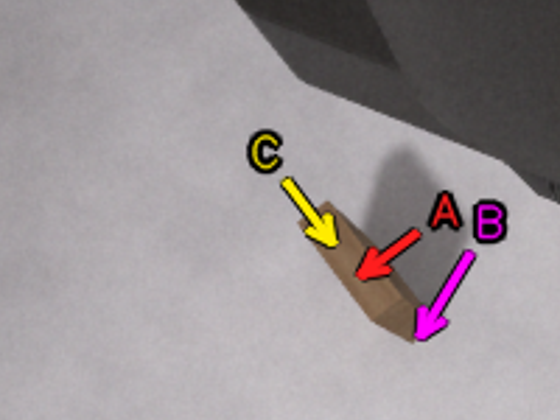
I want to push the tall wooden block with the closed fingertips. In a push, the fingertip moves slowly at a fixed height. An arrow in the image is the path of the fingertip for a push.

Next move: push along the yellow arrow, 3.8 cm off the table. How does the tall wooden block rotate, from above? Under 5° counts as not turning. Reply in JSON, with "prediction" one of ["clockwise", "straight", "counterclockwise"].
{"prediction": "straight"}
